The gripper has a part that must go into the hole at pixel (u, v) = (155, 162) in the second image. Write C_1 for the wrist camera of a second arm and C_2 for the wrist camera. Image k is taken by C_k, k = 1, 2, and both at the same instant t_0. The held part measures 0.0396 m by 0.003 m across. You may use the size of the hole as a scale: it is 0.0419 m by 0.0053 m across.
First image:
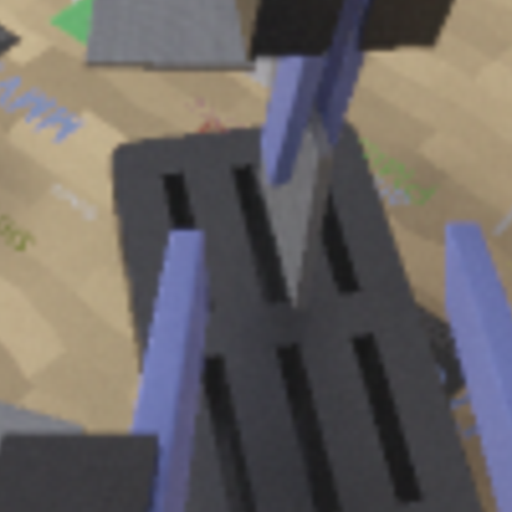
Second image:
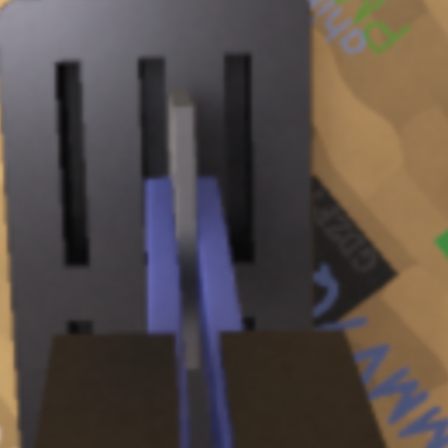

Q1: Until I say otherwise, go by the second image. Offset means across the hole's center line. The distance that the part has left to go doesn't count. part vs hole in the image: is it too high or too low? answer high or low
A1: low
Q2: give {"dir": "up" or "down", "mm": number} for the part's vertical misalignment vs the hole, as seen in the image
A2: {"dir": "down", "mm": 4.9}
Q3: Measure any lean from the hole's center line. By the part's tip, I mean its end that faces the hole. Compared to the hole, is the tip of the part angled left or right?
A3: Left.
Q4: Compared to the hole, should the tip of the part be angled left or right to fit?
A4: Right.
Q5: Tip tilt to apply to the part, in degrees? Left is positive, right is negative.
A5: -2°
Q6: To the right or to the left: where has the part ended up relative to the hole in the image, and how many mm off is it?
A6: To the right, 4.7 mm
